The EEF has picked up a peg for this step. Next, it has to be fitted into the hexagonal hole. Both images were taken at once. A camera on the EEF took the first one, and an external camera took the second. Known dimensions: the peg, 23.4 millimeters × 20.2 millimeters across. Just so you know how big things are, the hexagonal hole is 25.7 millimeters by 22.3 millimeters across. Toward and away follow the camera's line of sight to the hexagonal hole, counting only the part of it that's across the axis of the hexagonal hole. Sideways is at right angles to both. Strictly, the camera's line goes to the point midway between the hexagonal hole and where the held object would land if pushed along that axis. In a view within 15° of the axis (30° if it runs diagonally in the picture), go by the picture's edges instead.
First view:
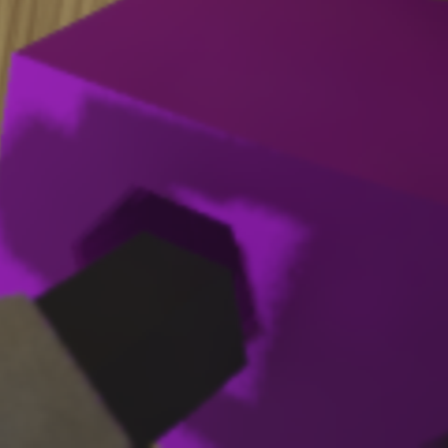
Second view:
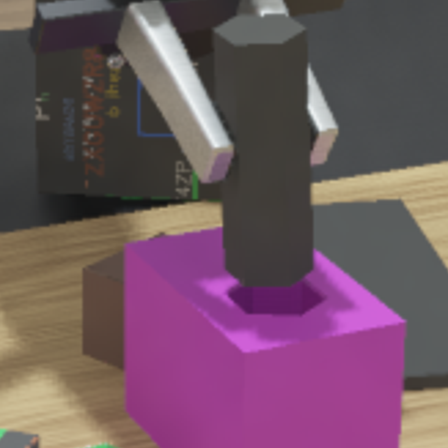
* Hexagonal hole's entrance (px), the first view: [160, 286]
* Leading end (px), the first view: [162, 324]
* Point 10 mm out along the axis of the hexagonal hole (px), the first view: [109, 326]
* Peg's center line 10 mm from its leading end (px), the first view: [109, 362]
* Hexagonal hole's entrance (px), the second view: [275, 295]
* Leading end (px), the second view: [269, 269]
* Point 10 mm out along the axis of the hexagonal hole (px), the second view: [276, 260]
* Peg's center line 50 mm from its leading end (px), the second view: [262, 93]
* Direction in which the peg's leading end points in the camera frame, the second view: [0.08, 0.92, 0.38]
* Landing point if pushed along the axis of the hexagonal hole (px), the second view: [268, 288]
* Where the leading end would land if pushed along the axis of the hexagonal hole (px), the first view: [190, 301]
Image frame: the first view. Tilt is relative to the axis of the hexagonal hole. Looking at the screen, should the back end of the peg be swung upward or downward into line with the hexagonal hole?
downward
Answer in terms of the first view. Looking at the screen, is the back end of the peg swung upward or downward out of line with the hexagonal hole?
upward
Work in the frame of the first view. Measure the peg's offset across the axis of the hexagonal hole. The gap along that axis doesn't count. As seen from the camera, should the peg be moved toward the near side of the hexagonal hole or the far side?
far
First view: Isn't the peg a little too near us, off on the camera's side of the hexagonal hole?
Yes
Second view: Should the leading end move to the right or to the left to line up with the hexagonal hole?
Right
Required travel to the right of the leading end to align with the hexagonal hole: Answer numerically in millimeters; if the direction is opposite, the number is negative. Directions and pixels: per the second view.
1.8
